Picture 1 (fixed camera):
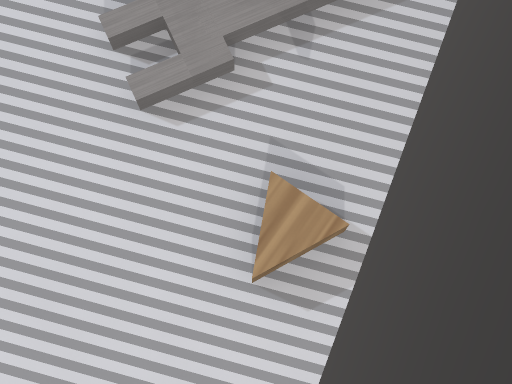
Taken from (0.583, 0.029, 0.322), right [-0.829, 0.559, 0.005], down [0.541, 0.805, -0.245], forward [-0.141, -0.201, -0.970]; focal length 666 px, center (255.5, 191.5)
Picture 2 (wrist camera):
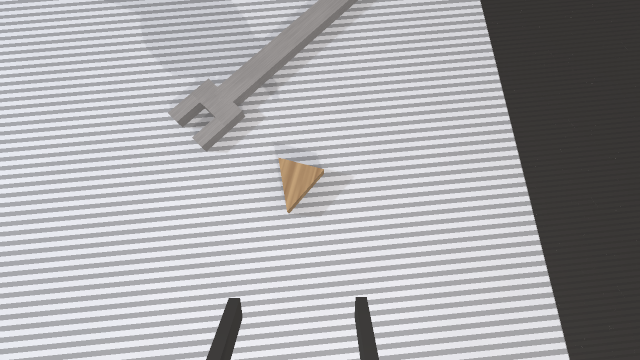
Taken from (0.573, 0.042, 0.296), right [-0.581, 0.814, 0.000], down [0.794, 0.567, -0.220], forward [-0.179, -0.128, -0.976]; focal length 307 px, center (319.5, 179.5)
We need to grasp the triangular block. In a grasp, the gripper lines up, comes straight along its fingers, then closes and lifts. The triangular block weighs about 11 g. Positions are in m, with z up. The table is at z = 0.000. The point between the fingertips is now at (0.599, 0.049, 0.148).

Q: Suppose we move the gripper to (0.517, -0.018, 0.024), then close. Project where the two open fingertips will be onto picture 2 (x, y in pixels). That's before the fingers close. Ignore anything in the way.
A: (274, 159) and (329, 159)

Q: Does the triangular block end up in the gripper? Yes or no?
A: No
